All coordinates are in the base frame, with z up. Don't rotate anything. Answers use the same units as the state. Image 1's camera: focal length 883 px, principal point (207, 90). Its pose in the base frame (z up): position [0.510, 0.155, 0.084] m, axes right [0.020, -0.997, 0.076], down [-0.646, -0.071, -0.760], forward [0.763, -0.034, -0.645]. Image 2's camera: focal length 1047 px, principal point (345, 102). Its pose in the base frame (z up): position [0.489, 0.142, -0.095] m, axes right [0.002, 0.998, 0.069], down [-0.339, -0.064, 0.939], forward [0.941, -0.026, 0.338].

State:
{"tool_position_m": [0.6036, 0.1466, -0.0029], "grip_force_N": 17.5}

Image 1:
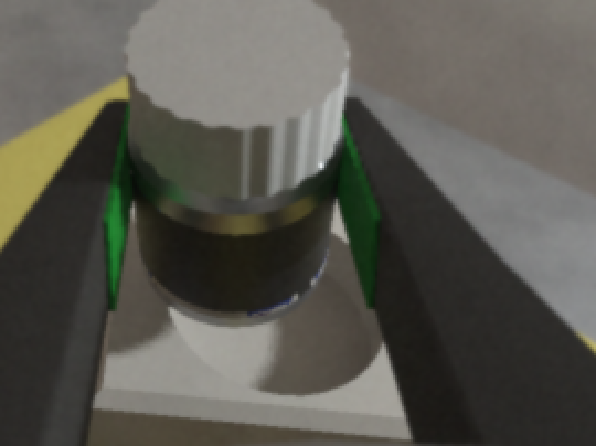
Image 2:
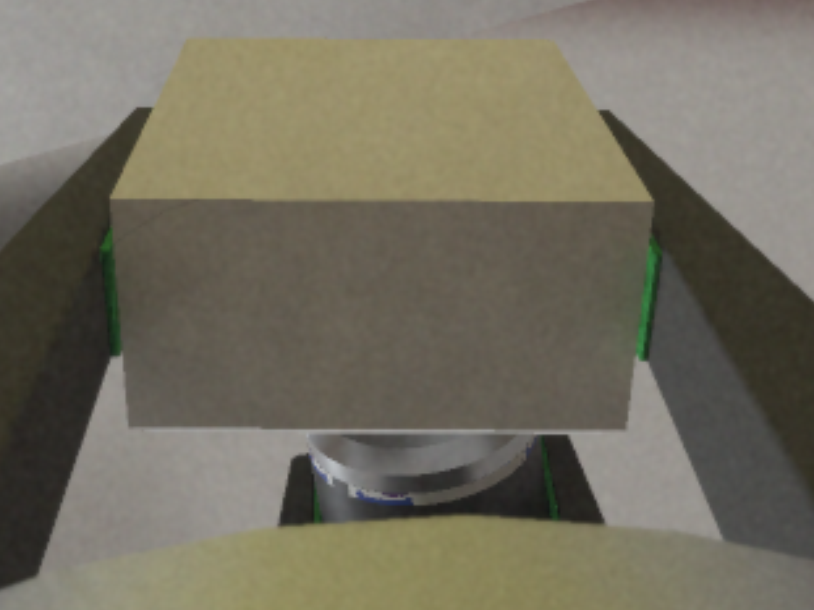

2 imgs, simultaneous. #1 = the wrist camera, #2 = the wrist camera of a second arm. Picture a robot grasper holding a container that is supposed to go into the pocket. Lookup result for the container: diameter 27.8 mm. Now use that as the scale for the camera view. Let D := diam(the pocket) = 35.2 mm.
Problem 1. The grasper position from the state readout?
[0.6036, 0.1466, -0.0029]

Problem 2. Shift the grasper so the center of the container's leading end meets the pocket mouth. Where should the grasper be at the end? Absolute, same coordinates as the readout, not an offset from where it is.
[0.6034, 0.1387, -0.0121]
